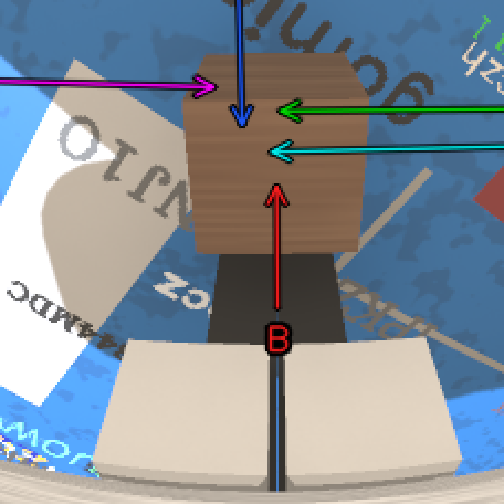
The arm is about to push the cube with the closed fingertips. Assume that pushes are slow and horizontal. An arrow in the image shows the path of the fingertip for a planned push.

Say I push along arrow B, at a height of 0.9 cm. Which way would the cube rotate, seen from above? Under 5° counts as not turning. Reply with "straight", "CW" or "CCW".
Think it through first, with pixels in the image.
The push goes from (277, 308) to (276, 186).
In the image, it goes mostly up.
The center of mass is at (276, 146). Projected to the push's height, it's at (276, 137).
The push's line passes through the center of mass.
Pushing up, through the center of mass, slides it with almost no turn.
Answer: straight
